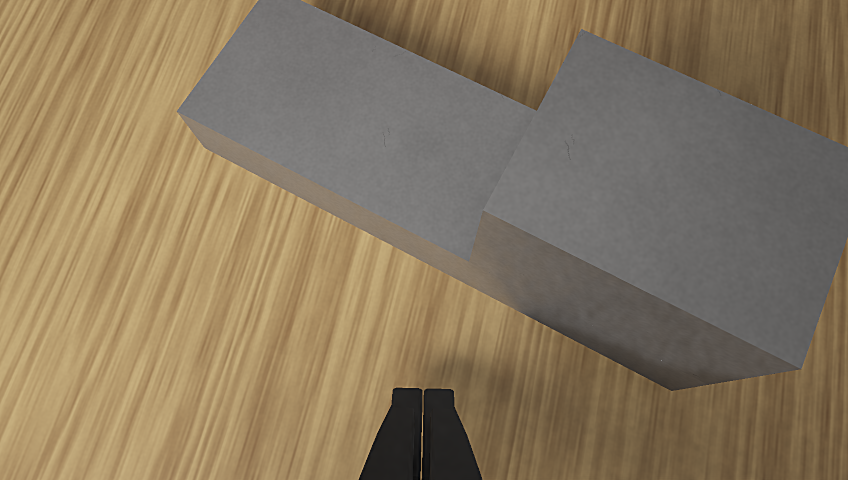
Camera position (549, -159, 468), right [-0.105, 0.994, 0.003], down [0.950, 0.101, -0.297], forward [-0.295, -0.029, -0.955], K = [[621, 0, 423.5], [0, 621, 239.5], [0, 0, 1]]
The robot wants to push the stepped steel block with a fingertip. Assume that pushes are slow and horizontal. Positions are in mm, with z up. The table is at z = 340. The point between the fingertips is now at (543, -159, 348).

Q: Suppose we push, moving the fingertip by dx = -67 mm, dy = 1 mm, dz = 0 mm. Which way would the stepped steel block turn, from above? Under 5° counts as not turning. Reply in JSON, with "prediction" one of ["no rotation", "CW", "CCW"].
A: {"prediction": "CW"}

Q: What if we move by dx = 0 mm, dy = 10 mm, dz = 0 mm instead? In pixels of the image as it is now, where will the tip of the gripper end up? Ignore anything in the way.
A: (477, 407)
